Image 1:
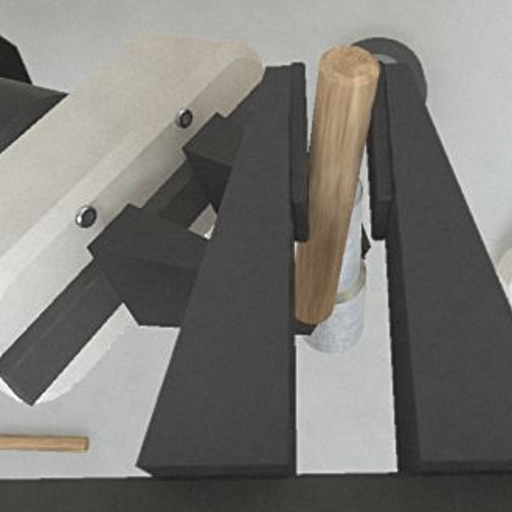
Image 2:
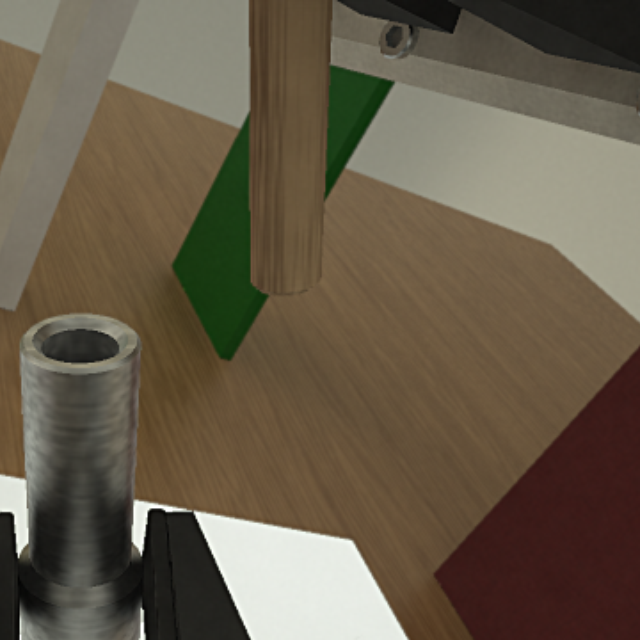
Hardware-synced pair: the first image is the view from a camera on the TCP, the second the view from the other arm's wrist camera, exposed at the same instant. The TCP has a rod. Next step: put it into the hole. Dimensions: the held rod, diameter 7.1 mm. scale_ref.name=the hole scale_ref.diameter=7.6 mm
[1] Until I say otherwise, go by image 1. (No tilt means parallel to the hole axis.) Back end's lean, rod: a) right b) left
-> a
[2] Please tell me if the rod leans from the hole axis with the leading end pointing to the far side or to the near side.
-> Near side
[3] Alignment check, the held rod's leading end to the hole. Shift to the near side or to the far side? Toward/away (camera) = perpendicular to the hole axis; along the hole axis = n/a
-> Far side
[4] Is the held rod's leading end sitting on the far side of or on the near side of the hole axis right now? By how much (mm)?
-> 24 mm to the near side
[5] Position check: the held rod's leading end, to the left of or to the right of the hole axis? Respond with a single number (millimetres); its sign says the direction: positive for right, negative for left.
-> -4
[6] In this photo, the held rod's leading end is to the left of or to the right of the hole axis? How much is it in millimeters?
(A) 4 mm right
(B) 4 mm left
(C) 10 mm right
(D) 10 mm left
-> B
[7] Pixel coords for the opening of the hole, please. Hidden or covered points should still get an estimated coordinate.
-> (330, 188)
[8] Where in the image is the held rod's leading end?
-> (311, 306)
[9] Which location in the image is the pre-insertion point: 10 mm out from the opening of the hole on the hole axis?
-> (330, 153)
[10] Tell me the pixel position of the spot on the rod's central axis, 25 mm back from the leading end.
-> (326, 208)
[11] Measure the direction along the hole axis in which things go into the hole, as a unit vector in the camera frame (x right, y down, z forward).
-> [0.02, 0.70, 0.72]
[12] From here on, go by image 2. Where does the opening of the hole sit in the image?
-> (80, 339)
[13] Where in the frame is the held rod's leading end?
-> (285, 285)
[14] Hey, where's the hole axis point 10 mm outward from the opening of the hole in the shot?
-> (80, 239)
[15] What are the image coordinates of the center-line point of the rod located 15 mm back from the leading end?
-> (288, 134)
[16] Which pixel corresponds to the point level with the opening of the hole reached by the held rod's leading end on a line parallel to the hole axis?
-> (284, 289)
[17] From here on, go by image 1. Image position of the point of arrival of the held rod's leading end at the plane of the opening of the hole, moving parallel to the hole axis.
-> (311, 308)
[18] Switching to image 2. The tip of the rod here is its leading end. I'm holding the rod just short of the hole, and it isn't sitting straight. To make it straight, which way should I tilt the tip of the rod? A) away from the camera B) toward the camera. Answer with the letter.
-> A
